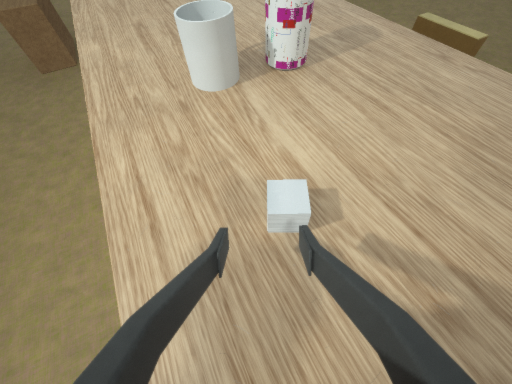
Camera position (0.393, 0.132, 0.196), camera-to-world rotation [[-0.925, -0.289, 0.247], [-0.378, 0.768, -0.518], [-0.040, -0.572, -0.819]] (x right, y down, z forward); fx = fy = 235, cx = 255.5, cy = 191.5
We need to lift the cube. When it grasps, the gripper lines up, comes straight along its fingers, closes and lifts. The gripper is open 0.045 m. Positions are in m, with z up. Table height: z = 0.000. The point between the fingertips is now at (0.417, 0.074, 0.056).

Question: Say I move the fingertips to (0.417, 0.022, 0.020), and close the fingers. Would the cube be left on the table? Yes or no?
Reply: No

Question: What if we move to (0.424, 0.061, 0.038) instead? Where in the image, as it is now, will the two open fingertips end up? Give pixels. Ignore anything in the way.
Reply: (231, 229) and (292, 228)

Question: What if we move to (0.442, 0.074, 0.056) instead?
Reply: (195, 225) and (263, 223)

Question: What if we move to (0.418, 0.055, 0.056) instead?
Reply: (239, 213) and (305, 211)

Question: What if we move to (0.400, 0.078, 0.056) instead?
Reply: (251, 253) and (324, 251)

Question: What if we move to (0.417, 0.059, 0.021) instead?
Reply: (242, 239) and (299, 238)

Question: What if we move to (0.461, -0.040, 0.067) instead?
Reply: (238, 106) and (288, 104)

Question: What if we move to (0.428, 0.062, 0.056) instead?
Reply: (222, 217) and (288, 215)

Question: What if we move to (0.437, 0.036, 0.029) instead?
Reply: (231, 203) and (285, 201)
